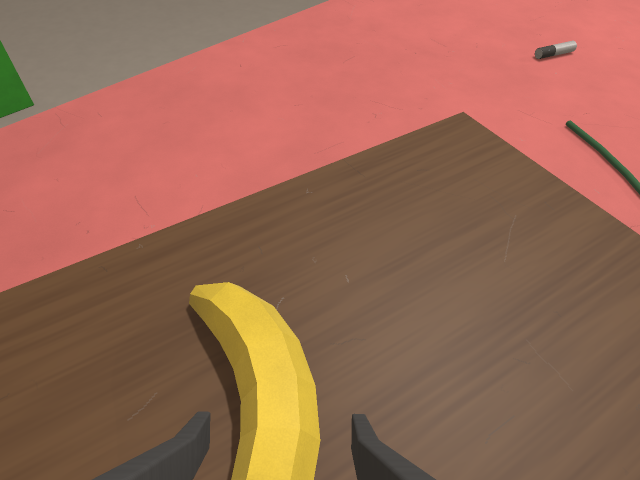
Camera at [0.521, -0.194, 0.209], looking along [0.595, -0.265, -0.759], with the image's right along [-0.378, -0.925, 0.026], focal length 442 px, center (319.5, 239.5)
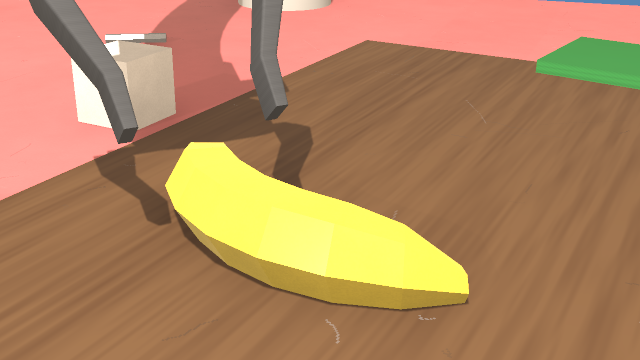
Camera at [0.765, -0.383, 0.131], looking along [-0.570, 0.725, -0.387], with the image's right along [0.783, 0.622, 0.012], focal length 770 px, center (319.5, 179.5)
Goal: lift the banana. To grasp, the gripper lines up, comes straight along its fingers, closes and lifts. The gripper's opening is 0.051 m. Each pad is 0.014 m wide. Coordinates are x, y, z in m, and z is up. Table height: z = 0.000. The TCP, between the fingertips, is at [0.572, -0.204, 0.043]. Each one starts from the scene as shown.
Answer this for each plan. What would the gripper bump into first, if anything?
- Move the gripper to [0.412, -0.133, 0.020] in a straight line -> The cube
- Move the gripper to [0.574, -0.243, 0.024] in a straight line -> The banana
